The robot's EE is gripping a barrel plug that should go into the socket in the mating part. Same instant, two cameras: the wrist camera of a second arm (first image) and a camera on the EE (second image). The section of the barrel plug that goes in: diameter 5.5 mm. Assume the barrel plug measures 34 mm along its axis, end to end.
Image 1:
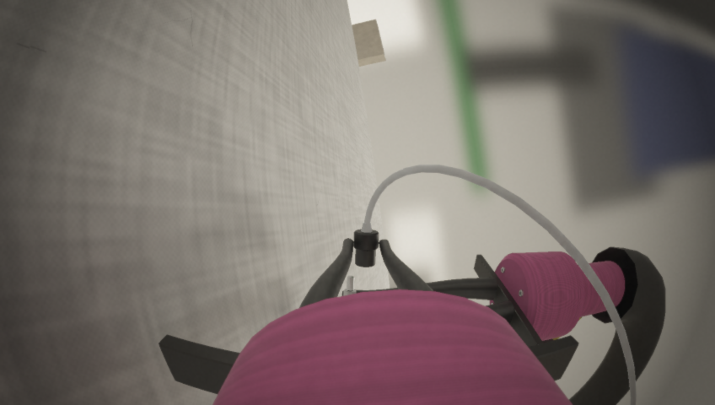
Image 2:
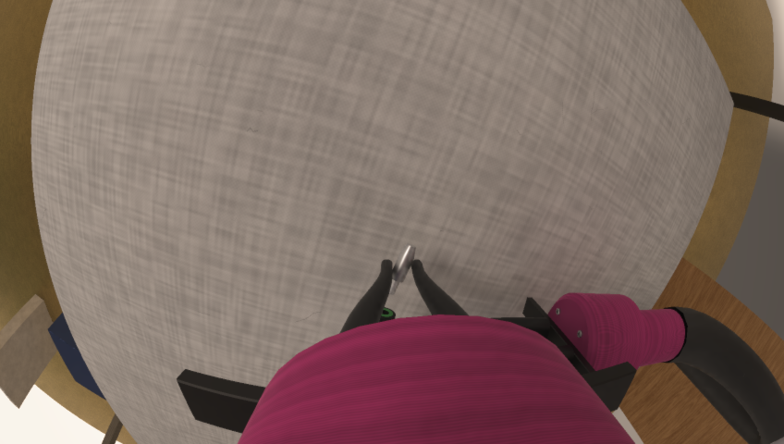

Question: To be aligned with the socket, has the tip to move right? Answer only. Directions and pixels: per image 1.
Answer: Yes
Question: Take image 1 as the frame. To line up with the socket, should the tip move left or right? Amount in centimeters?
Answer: 0.99 cm right
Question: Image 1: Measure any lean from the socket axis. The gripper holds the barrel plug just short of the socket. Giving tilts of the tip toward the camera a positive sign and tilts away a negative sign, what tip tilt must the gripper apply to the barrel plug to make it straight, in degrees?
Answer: +11°
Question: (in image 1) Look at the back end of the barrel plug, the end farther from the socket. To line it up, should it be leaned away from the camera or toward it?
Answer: Away
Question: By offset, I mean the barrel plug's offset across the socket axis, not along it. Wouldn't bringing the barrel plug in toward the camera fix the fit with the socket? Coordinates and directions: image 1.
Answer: No
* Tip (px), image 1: [350, 276]
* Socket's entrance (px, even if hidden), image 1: [365, 264]
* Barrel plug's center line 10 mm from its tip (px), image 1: [350, 289]
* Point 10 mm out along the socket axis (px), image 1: [364, 277]
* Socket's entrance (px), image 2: [384, 312]
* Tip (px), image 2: [390, 293]
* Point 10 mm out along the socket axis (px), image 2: [387, 298]
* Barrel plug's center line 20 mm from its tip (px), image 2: [402, 266]
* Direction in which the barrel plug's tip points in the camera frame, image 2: [-0.38, 0.91, 0.17]
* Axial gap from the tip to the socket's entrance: 0.90 cm
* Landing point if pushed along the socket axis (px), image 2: [387, 305]
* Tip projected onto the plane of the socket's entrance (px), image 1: [351, 264]
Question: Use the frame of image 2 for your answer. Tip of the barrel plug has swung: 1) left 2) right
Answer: 1
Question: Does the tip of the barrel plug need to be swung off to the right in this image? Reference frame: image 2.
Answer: Yes.
